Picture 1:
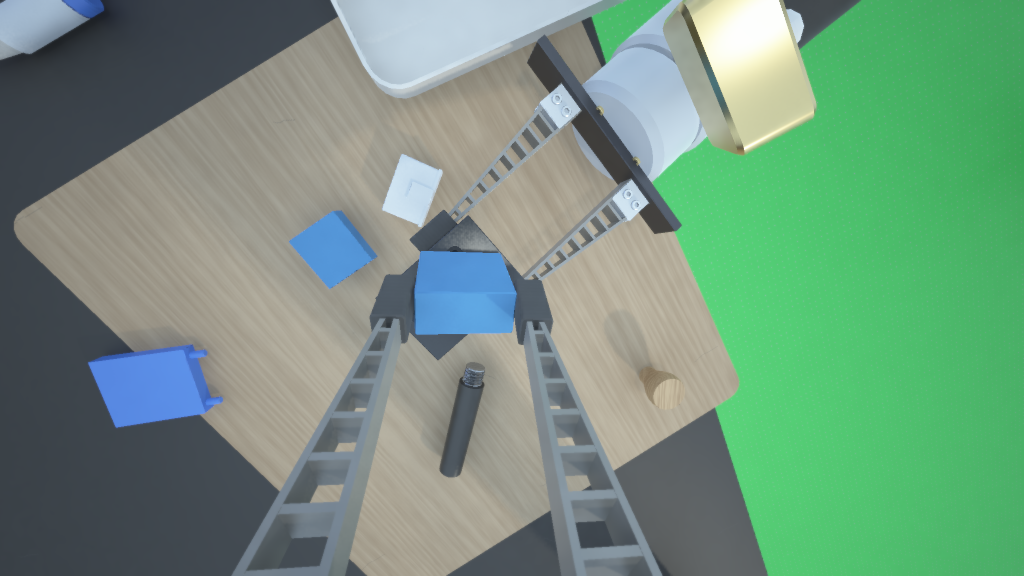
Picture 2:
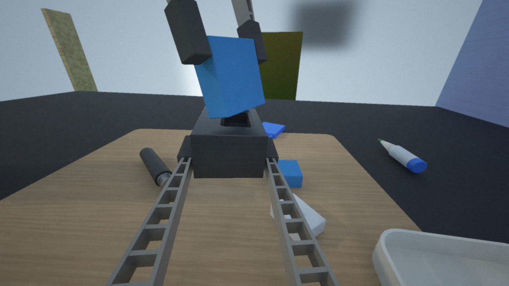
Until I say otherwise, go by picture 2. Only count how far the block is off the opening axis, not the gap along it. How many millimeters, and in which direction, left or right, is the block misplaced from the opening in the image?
1.3 mm, right

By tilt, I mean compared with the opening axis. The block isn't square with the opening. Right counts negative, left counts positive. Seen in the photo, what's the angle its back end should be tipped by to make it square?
-15.7°

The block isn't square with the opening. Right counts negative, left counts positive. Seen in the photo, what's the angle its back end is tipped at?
15.7°

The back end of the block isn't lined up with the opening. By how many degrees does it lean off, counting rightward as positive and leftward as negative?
-15.7°

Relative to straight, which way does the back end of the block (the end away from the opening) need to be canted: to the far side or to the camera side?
Camera side

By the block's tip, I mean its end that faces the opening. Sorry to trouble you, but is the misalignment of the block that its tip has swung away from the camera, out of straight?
No

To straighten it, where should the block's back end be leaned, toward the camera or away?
It should be leaned toward the camera.

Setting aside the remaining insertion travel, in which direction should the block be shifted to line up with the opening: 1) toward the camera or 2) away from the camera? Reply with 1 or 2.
2

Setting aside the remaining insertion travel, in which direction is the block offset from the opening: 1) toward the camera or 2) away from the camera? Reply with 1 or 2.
1

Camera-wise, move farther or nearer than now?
Farther
